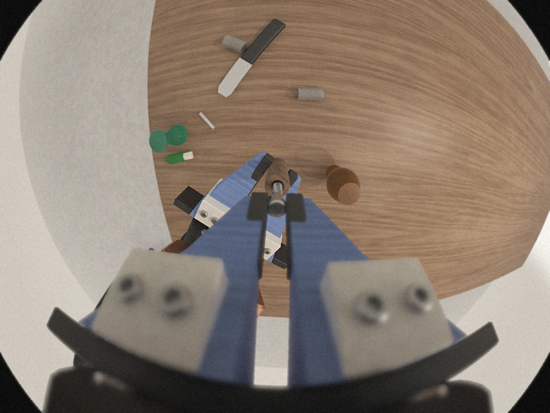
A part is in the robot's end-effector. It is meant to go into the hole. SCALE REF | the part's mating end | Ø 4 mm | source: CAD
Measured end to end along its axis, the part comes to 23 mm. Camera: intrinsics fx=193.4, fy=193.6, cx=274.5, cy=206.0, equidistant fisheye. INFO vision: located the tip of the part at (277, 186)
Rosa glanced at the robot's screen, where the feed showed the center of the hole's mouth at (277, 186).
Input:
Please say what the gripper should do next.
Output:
It's lined up and straight, so slide it straight in.
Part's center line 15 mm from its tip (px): (277, 199)
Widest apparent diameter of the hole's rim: 11 px
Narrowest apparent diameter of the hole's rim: 11 px
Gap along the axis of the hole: 0.2 mm
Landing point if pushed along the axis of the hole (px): (277, 186)
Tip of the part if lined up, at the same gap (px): (277, 186)
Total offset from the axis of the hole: 0.2 mm
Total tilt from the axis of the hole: 0°
